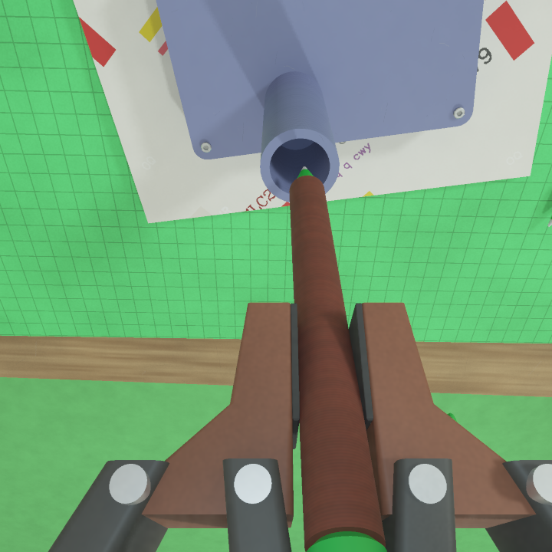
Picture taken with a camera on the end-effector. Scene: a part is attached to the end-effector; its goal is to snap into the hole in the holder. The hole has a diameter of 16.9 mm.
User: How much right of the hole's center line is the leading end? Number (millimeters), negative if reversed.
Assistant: 1
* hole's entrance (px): (299, 167)
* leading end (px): (304, 168)
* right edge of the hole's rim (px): (329, 164)
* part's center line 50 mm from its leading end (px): (315, 271)
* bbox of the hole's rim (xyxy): [269, 138, 329, 195]
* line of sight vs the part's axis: 24°
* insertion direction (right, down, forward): [0.00, -0.60, 0.80]
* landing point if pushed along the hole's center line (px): (304, 167)
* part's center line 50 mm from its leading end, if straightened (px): (315, 271)
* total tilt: 0°
